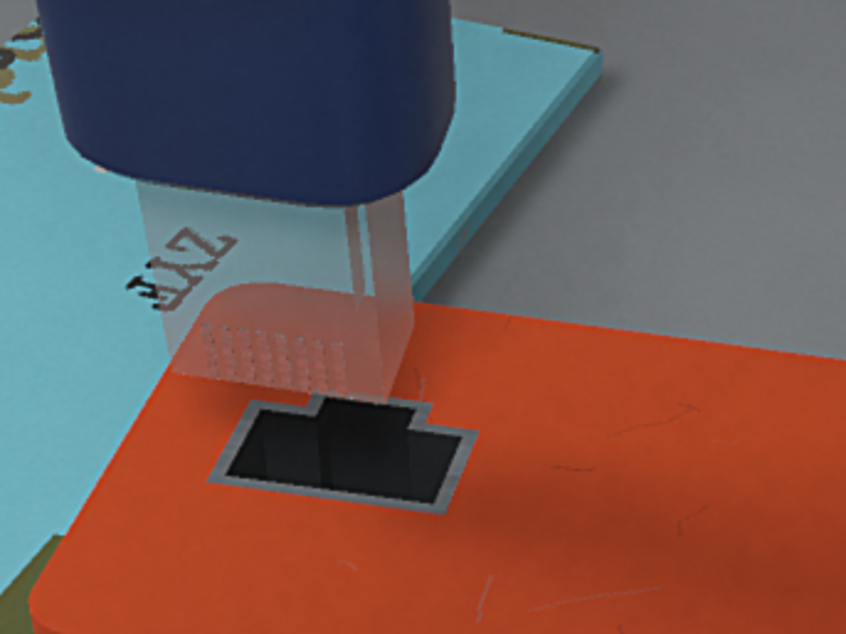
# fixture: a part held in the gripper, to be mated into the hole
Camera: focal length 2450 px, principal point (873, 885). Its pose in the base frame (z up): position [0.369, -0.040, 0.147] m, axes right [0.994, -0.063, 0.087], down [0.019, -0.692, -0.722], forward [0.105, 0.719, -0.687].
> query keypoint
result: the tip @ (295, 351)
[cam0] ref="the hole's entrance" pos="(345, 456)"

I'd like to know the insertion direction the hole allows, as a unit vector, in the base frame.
[0.00, 0.00, -1.00]
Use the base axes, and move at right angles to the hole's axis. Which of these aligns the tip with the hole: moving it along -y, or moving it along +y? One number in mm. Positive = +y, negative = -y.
4
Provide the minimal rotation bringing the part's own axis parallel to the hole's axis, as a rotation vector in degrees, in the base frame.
[-9, 1, 0]
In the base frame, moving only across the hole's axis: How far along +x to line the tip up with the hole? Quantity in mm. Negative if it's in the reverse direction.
2
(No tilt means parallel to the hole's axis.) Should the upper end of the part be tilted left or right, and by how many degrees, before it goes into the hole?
Right, 2 degrees
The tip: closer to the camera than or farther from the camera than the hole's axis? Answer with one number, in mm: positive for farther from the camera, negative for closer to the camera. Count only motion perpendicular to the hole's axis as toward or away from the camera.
-3
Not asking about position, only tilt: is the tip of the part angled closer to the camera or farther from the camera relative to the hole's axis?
Farther
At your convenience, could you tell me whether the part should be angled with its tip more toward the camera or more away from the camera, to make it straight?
Toward
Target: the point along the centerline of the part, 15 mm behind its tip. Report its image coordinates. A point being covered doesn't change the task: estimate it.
(263, 117)
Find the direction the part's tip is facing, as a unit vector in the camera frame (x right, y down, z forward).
[-0.08, 0.60, 0.80]
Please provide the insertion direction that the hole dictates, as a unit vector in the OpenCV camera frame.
[-0.09, 0.72, 0.69]
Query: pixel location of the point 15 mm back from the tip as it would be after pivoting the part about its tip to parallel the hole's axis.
(273, 91)
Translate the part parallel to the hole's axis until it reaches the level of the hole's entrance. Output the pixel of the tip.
(307, 490)
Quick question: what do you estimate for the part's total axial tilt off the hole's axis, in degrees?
10
